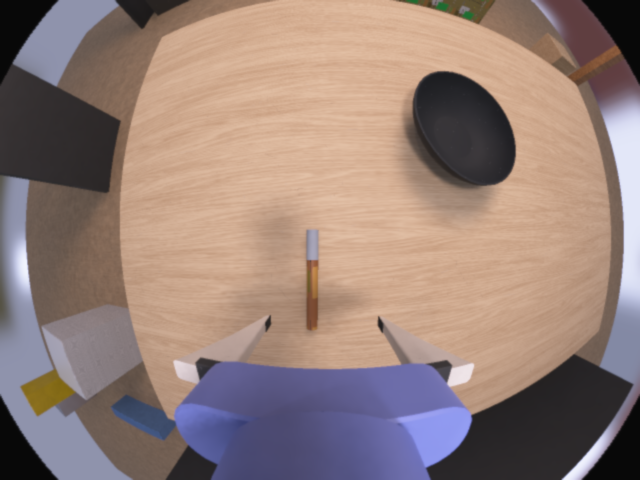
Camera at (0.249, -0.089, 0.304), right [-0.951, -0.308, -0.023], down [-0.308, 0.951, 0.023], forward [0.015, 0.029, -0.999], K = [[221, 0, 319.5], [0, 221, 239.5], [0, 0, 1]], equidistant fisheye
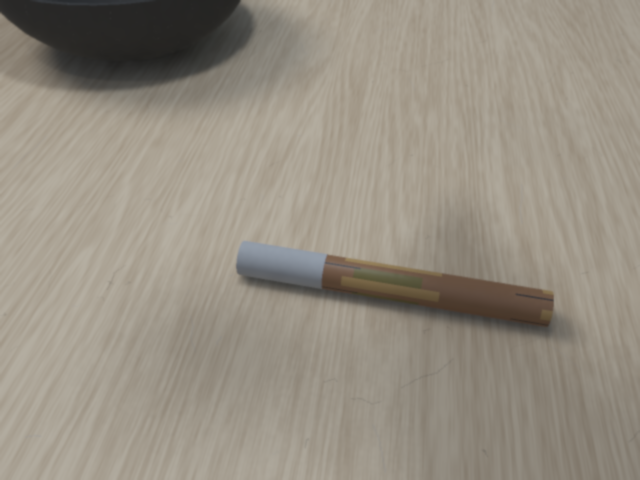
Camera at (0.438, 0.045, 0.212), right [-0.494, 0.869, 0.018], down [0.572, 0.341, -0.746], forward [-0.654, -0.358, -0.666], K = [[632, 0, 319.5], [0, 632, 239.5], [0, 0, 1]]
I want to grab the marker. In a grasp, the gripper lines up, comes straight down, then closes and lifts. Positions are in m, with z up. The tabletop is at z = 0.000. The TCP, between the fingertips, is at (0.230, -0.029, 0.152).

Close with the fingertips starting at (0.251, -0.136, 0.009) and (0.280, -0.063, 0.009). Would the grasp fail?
Yes
